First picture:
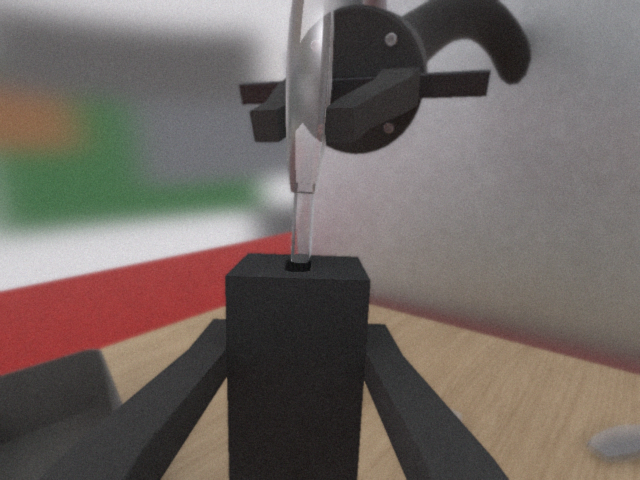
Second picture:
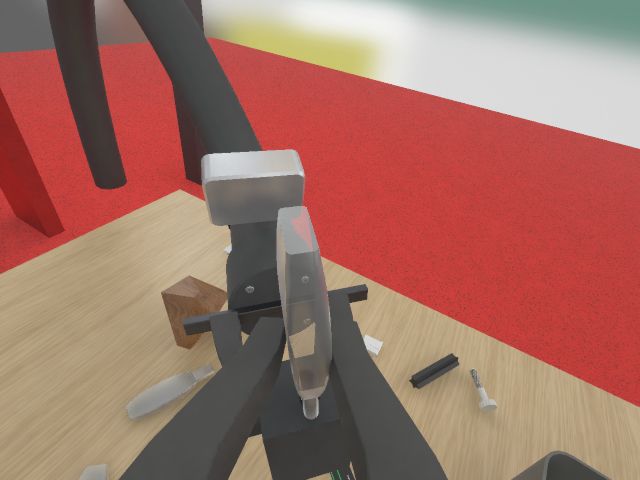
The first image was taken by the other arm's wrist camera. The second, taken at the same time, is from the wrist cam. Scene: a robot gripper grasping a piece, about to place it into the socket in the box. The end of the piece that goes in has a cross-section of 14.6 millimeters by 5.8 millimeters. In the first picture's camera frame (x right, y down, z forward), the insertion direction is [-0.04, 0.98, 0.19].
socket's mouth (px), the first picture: (298, 264)
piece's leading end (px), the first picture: (301, 258)
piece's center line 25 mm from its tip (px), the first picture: (305, 181)
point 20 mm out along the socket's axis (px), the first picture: (299, 200)
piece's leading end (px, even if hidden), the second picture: (309, 401)
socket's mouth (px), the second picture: (307, 387)
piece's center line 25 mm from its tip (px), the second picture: (307, 370)
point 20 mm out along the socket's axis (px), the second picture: (306, 362)
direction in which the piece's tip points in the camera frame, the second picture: [0.01, 0.75, 0.66]
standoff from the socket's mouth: 0.8 mm
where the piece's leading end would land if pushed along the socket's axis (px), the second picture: (309, 402)
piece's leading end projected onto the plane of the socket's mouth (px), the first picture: (301, 260)

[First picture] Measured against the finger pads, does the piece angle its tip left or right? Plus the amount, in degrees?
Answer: 1.7° left

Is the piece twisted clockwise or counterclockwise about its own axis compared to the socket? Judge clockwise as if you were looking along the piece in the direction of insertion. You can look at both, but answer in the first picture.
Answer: clockwise

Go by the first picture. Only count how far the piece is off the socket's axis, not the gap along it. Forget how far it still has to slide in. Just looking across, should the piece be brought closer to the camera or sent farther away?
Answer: closer

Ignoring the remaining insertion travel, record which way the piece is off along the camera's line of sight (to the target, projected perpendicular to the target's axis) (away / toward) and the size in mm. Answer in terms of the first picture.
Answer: Away, 6.0 mm

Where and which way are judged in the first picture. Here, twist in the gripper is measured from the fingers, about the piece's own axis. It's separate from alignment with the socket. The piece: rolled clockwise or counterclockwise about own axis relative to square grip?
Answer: counterclockwise

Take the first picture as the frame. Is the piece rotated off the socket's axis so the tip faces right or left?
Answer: left

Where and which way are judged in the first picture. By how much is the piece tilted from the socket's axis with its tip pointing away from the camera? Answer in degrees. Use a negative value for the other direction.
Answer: 0.2

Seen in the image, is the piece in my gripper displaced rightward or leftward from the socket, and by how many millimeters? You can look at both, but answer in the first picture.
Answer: Rightward, 0.8 mm

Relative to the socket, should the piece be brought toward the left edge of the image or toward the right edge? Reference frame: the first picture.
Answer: It should be brought toward the left edge.

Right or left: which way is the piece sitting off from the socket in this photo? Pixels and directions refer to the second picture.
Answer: right

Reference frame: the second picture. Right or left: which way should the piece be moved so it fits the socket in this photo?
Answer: left

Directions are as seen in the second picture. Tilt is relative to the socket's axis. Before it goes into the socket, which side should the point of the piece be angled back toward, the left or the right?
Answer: It should be angled back toward the left.
